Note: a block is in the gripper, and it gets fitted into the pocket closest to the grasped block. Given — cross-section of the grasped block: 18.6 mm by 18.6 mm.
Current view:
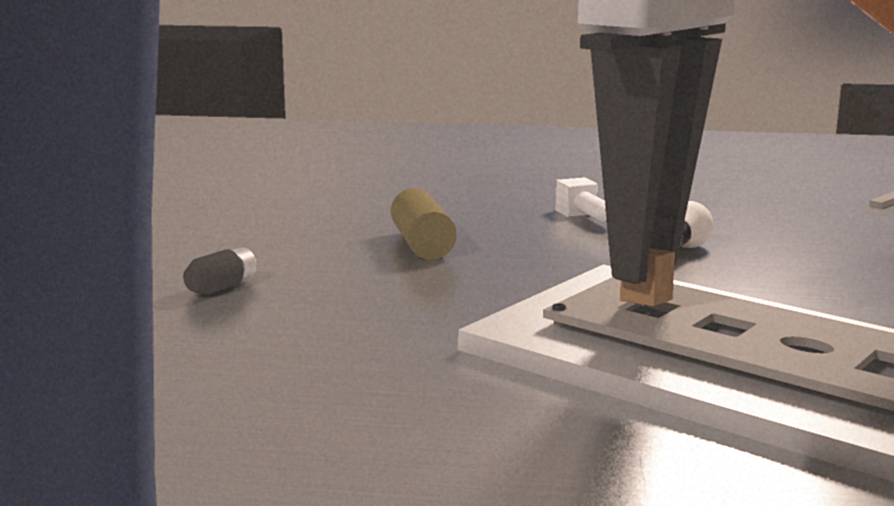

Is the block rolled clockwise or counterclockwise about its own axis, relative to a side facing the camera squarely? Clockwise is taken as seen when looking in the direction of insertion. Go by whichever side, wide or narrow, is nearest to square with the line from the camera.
clockwise
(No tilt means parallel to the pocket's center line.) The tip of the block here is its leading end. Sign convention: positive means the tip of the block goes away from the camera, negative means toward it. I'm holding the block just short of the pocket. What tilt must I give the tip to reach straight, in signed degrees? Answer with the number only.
6.1
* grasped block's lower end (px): (646, 300)
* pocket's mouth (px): (648, 306)
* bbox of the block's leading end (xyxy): [619, 294, 673, 306]
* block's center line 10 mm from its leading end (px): (647, 280)
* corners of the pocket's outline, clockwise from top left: (621, 307), (641, 297), (676, 305), (657, 316)
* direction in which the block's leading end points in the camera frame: [0.00, 0.98, 0.19]
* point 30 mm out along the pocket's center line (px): (652, 247)
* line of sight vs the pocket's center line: 70.6 degrees
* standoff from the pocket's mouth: 3 mm
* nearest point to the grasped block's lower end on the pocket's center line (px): (649, 300)
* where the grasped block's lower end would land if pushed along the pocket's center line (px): (646, 306)
